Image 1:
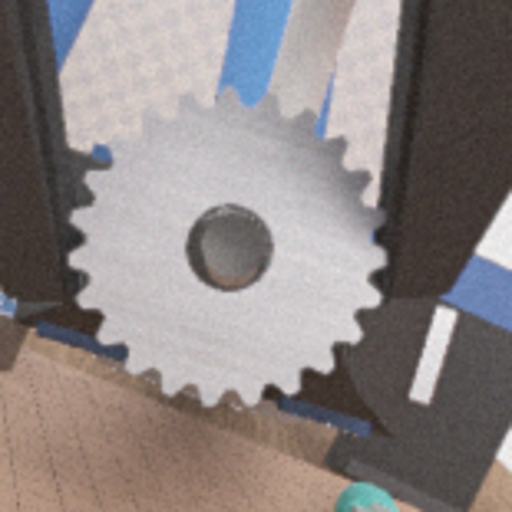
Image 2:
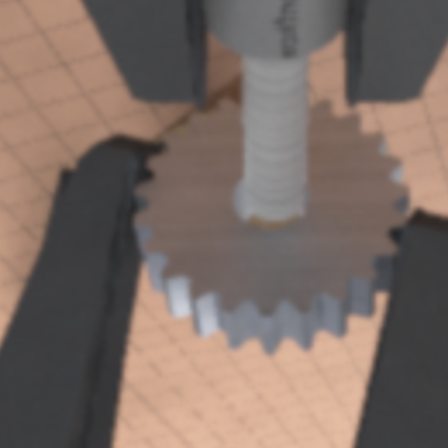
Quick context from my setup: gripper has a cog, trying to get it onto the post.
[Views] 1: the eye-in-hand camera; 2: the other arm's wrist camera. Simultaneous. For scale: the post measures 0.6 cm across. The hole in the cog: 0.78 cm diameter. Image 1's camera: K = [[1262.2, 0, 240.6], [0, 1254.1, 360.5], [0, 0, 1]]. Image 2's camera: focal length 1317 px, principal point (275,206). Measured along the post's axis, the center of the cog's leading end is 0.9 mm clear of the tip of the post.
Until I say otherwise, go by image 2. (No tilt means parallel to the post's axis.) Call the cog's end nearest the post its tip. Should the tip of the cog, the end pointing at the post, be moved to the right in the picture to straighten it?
Yes

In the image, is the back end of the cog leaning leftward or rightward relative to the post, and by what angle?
Rightward, 3°

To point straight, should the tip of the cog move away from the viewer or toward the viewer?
away

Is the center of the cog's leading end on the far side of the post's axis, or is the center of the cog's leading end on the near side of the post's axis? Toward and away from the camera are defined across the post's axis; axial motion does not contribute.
Far side
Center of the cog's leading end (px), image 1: (226,250)
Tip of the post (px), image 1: (233,245)
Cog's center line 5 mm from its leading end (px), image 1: (228,248)
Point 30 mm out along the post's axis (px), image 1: (235,213)
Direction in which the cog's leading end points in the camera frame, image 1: [-0.04, -0.06, 1.00]
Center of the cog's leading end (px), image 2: (271,197)
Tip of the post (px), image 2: (275,197)
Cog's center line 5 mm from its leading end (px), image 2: (273,224)
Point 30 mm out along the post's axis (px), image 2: (275,350)
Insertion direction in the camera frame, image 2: [0.00, -0.60, -0.80]
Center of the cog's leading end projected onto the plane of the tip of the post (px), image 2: (271,191)
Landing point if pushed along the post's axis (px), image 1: (226,251)

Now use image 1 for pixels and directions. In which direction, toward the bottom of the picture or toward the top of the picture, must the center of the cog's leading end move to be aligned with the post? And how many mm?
Up, 0.6 mm

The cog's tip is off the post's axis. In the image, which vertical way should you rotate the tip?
Down
